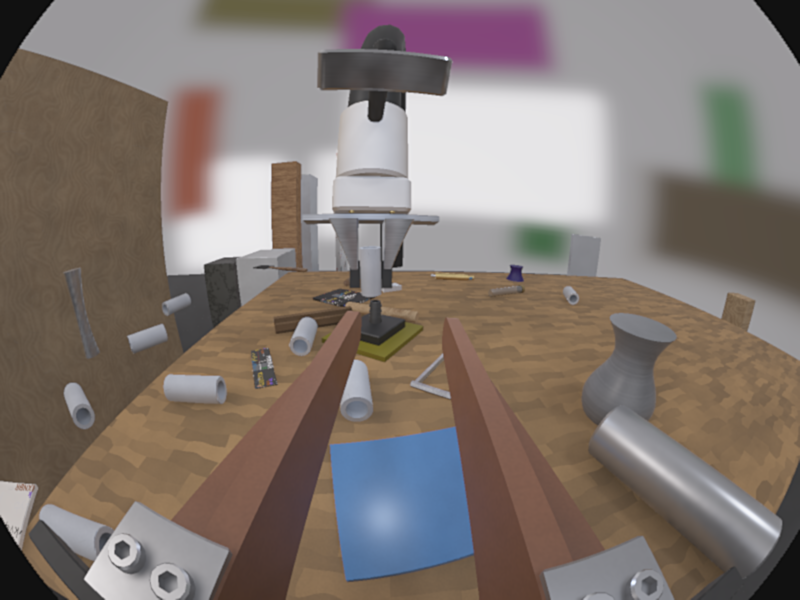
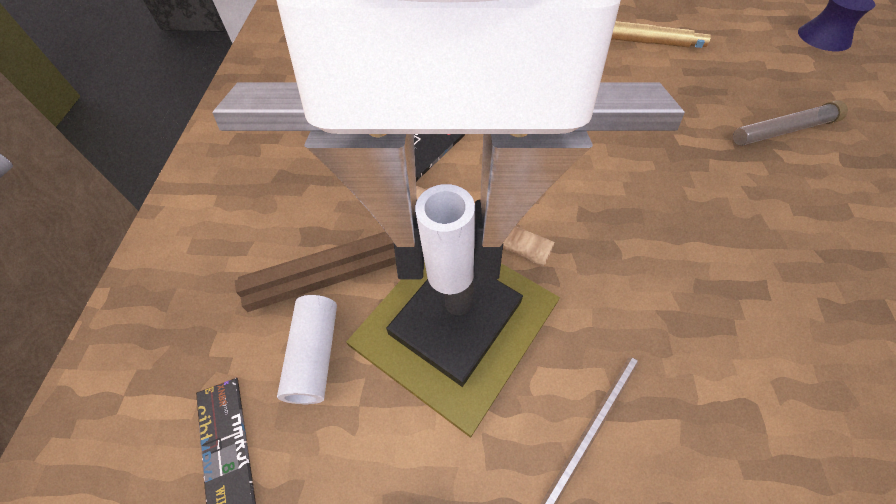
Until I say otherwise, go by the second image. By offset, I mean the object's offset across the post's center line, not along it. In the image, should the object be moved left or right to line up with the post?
Right
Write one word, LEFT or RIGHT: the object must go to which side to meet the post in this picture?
RIGHT
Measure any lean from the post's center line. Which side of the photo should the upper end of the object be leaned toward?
The right.
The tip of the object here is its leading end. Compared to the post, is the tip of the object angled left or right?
Right.
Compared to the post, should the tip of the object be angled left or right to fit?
Left.
